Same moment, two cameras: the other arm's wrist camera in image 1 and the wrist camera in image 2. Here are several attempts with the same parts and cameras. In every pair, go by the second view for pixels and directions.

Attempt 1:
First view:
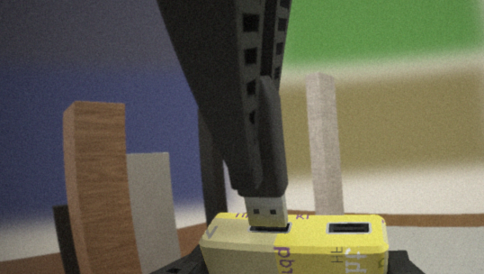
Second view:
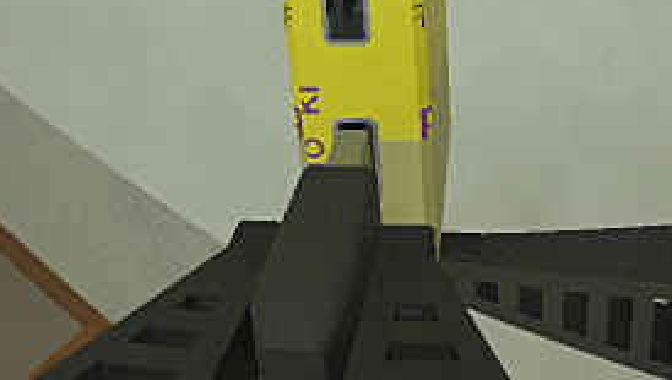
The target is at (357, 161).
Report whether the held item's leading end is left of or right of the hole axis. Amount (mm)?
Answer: 0.0 mm

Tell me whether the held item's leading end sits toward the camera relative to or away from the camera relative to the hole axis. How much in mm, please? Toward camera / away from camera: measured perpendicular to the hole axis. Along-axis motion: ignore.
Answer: 0.0 mm

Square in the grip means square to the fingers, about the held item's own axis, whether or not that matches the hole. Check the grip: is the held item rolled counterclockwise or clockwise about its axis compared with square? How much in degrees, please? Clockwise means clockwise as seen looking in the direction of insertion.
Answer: 0 degrees

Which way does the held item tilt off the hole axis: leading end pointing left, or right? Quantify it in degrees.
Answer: 0 degrees

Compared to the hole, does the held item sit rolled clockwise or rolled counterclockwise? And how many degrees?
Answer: 0 degrees
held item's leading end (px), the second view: (356, 166)
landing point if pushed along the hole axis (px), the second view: (357, 161)

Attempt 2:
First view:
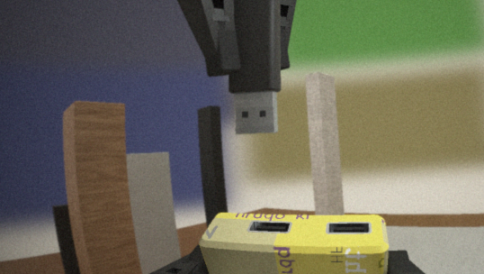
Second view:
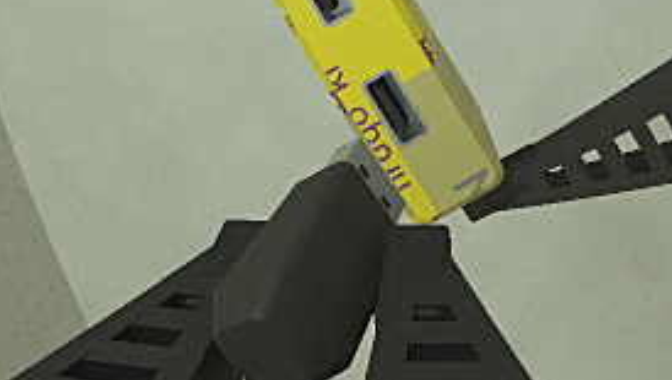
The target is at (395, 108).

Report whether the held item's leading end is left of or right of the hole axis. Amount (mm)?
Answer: left, 3.2 mm

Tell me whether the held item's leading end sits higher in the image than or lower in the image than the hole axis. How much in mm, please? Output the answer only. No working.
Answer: lower, 3.2 mm

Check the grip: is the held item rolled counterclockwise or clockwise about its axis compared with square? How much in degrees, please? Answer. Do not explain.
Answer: counterclockwise, 31 degrees

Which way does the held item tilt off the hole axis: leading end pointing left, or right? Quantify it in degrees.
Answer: right, 12 degrees

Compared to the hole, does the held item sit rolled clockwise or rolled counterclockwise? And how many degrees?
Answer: counterclockwise, 2 degrees
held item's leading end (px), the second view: (371, 176)
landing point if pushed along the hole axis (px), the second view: (377, 126)

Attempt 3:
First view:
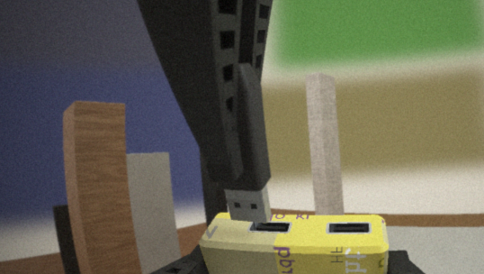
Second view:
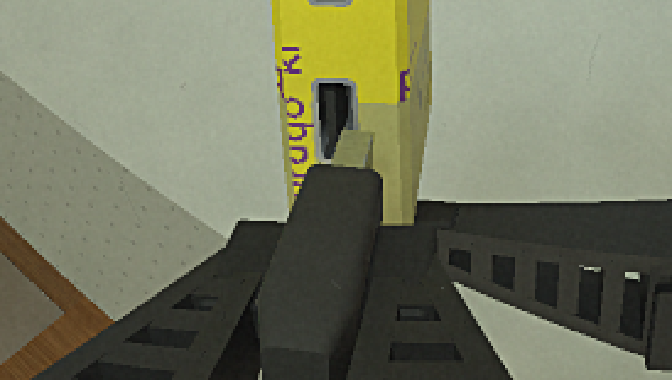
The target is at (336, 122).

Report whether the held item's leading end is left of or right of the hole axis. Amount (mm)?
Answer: right, 4.8 mm

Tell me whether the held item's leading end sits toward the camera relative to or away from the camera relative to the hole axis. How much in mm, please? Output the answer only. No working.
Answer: away, 2.8 mm

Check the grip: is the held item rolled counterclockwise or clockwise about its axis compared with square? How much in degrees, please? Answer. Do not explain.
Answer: clockwise, 6 degrees

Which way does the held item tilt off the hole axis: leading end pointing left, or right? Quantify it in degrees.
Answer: 0 degrees

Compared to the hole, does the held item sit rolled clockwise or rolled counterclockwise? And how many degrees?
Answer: clockwise, 4 degrees
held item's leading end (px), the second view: (357, 166)
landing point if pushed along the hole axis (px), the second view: (362, 148)

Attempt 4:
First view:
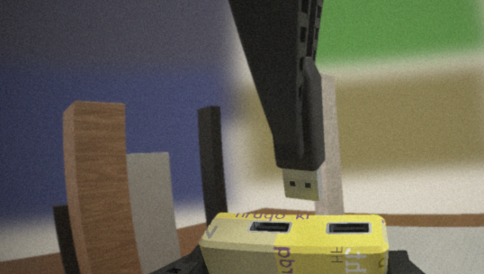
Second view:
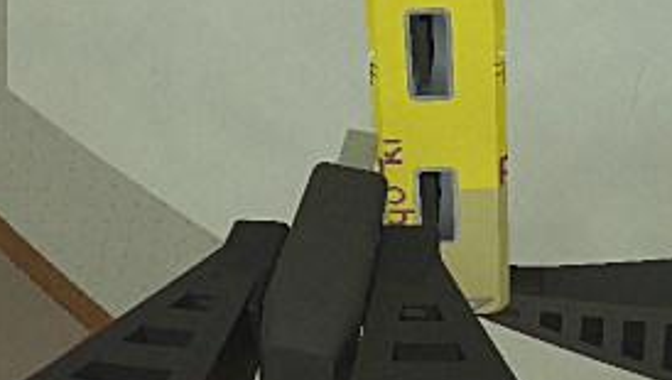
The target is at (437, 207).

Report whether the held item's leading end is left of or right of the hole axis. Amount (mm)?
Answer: left, 12.4 mm

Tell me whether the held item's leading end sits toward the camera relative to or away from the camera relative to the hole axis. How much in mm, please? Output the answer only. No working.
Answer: toward, 7.6 mm

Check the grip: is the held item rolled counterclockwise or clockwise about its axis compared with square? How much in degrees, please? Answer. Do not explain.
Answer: clockwise, 13 degrees

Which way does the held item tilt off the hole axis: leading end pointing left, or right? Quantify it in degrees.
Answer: 0 degrees

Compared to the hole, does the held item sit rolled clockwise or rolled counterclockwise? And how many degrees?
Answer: clockwise, 13 degrees
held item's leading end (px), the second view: (358, 166)
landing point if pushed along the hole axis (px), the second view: (363, 149)

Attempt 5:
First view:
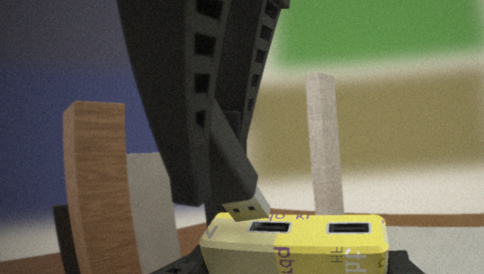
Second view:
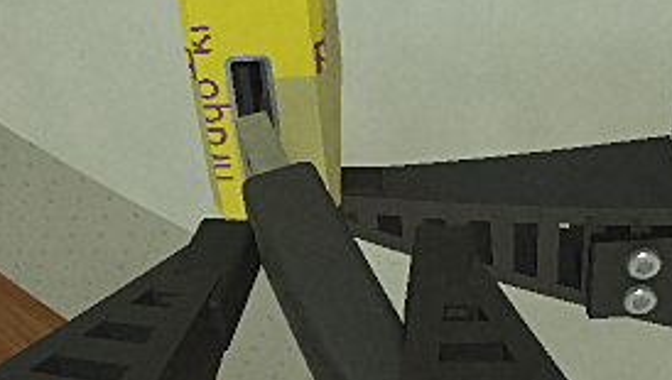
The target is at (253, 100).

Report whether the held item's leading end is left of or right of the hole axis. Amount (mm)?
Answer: right, 1.4 mm

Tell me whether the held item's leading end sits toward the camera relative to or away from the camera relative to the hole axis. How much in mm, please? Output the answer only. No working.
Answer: away, 4.6 mm

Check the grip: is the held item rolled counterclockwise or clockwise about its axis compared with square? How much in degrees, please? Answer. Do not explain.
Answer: clockwise, 4 degrees

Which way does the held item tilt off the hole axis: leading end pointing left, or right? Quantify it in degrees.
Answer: left, 23 degrees

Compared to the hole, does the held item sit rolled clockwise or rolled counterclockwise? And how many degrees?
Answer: counterclockwise, 1 degree
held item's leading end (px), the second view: (254, 145)
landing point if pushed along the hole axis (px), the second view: (257, 129)

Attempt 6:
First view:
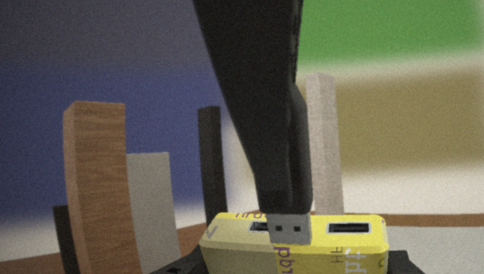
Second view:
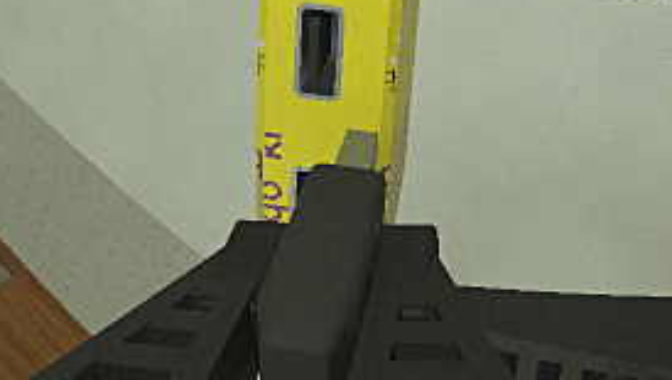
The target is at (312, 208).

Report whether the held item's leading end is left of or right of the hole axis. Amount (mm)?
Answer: right, 4.7 mm

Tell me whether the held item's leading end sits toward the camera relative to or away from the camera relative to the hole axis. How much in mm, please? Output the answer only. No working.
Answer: toward, 9.6 mm

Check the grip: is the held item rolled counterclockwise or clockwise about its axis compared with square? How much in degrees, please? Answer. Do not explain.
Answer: clockwise, 8 degrees

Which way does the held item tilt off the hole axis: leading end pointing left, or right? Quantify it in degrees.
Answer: right, 1 degree

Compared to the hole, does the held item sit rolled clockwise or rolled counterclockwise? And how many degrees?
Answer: clockwise, 1 degree
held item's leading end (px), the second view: (360, 166)
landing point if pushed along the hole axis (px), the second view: (360, 166)
